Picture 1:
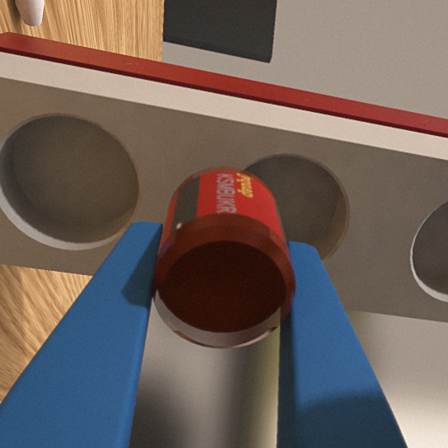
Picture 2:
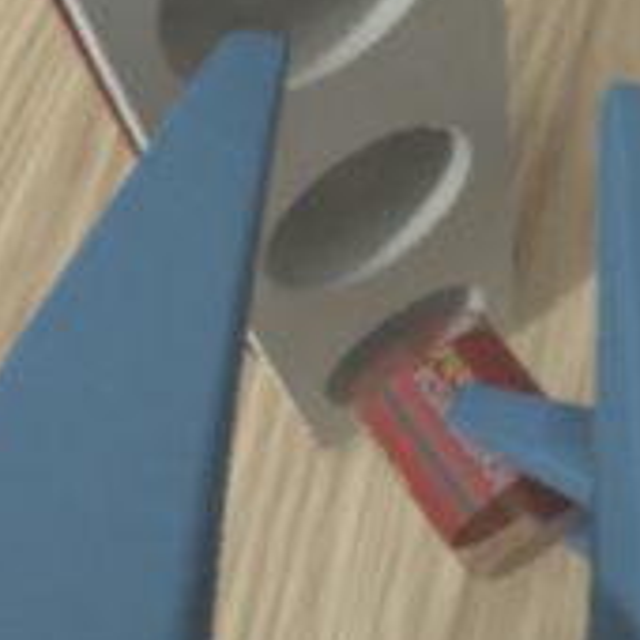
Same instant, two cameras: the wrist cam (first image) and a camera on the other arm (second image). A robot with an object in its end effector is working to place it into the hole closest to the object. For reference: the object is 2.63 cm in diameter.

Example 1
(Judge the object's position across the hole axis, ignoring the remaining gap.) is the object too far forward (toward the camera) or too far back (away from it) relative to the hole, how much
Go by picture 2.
too far back, 17 mm
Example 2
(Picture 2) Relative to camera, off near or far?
Far
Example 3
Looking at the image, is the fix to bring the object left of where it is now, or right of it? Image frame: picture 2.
The fix is to bring it right.
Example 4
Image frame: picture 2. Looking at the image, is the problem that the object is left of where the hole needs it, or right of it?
It's left of it.
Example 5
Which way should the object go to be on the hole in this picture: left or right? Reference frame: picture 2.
right
